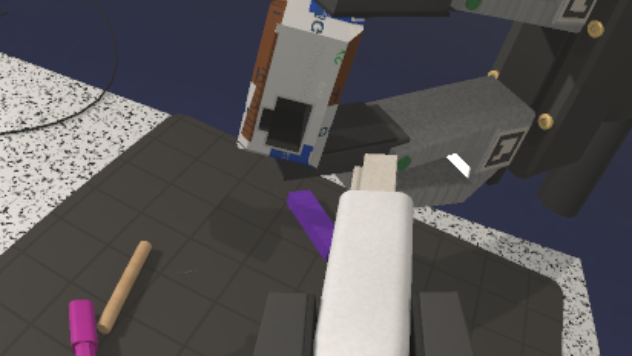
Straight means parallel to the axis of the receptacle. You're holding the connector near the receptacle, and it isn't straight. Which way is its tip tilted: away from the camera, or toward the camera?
away
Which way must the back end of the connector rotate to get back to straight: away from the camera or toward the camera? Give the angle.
Away from the camera, 3.5°
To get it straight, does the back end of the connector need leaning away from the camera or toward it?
Away from the camera
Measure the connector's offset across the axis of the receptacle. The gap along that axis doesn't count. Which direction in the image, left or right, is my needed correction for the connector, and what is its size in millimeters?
Left, 19.6 mm
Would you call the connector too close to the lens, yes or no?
No
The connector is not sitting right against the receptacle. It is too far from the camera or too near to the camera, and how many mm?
Too far from the camera, by 10.6 mm.
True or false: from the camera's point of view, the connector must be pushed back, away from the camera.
False
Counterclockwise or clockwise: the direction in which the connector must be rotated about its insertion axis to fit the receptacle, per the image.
clockwise
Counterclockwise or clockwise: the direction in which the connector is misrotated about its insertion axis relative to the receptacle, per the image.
counterclockwise
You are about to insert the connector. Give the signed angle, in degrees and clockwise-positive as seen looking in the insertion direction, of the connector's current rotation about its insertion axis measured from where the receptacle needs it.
-17.2°
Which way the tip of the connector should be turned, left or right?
It should be turned to the left.
